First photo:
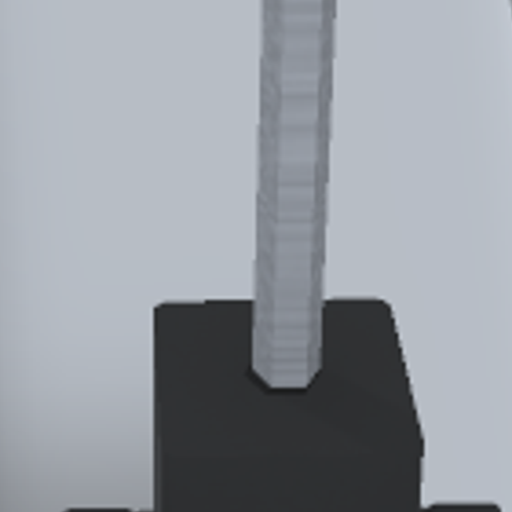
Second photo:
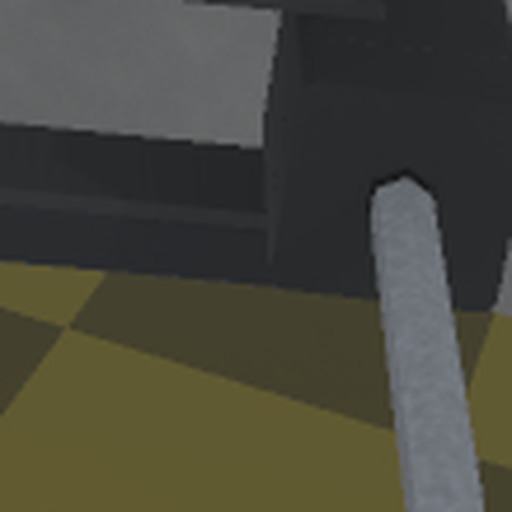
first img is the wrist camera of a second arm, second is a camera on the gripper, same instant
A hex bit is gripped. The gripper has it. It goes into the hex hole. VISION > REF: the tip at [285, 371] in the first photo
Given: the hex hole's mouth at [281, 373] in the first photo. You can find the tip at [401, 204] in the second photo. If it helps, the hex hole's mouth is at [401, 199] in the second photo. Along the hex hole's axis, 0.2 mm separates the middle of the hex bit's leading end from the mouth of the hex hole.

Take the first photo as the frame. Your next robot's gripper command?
It's lined up and straight, so push it straight in.
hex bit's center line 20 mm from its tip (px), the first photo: [293, 150]
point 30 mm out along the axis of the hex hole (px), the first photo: [293, 32]
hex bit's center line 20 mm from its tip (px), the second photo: [422, 356]
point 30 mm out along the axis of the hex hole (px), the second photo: [435, 439]
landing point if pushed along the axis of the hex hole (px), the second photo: [400, 203]
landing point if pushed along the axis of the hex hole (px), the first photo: [285, 372]
